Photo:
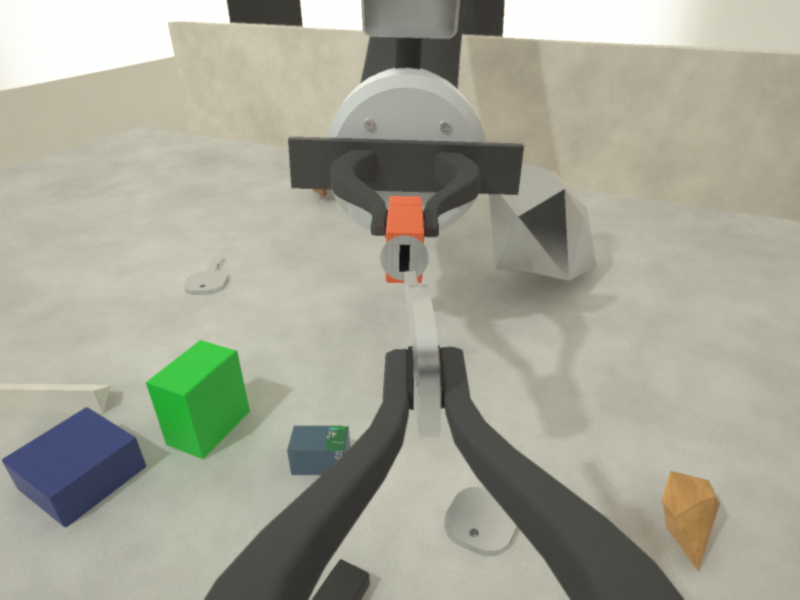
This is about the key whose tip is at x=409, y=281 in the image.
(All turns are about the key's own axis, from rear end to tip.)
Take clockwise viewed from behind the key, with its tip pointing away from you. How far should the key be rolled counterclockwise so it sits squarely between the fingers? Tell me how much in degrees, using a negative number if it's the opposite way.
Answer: 1
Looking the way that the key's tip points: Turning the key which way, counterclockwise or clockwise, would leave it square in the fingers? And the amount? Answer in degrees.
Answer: 1° counterclockwise
